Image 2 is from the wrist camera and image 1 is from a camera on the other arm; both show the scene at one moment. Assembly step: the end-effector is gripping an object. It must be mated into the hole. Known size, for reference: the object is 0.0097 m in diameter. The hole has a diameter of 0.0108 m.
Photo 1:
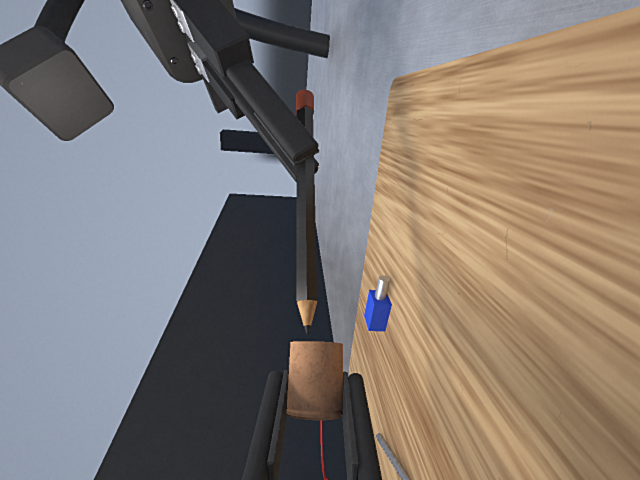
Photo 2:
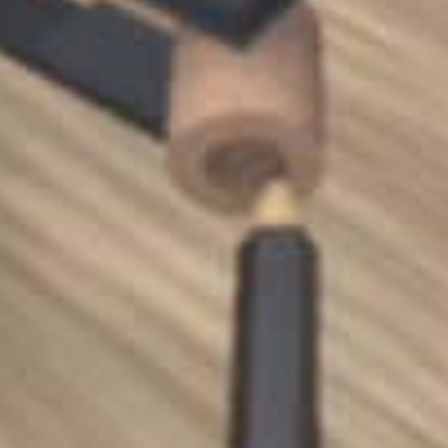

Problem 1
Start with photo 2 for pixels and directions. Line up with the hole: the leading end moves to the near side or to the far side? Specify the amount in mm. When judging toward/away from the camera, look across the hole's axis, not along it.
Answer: 4 mm to the far side
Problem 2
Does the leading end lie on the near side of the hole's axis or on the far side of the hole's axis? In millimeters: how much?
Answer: 4 mm to the near side
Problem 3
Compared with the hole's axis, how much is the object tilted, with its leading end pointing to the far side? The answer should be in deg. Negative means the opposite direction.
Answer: 3
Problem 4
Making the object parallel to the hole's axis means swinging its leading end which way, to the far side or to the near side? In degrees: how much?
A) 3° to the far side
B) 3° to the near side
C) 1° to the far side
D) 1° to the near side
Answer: B
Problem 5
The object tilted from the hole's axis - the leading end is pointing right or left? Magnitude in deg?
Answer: 1° right
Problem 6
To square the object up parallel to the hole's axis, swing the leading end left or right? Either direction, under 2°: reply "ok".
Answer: ok
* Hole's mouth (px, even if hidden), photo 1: (316, 343)
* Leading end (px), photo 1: (307, 333)
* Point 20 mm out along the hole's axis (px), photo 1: (318, 291)
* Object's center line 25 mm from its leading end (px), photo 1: (306, 272)
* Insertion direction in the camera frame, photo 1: [-0.03, 0.93, -0.37]
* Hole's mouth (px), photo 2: (246, 166)
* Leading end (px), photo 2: (279, 170)
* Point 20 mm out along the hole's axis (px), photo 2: (243, 296)
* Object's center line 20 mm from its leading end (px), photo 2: (277, 297)
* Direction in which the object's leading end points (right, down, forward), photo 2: [0.00, -0.74, 0.67]
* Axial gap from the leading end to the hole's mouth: 4 mm
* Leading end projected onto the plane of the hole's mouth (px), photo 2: (279, 146)
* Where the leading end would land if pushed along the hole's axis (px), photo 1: (307, 343)
